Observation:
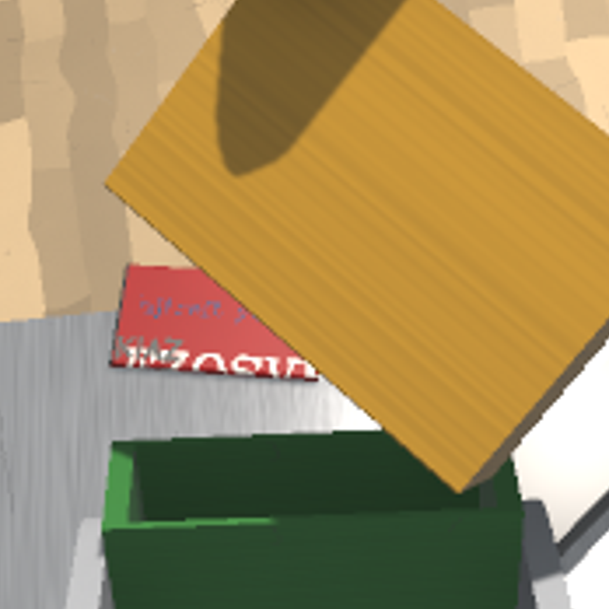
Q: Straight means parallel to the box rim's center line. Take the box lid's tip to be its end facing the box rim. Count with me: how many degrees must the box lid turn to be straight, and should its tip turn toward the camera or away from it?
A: 22 degrees, away from the camera.
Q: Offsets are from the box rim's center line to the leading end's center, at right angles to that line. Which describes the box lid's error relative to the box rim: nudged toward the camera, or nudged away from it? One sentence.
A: It's nudged away from the camera.
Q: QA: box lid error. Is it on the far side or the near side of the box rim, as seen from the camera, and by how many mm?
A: Far side, 2.8 mm
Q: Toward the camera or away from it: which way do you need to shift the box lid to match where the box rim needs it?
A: Toward
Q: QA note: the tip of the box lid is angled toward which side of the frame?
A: Left
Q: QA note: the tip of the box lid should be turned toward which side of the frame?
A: Right
